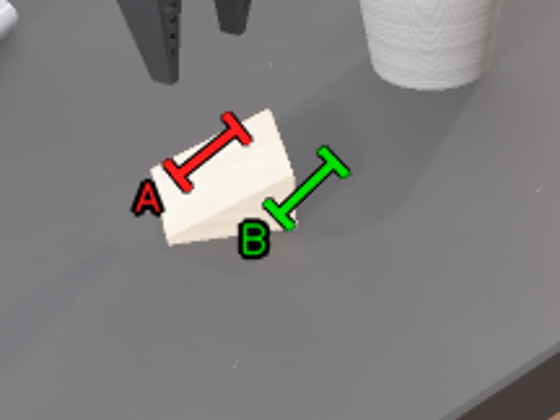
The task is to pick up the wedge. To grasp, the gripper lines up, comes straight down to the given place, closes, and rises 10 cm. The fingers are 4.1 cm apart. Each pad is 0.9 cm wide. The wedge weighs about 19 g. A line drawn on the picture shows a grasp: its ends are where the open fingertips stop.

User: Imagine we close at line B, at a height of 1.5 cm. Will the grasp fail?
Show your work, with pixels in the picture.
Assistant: Open fingertips: (278, 214) and (333, 162)
Way in: clear.
The fingers overlap it by 0.8 cm from their tips.
They only catch its edge, so the first finger pushes it aside.
Answer: Yes
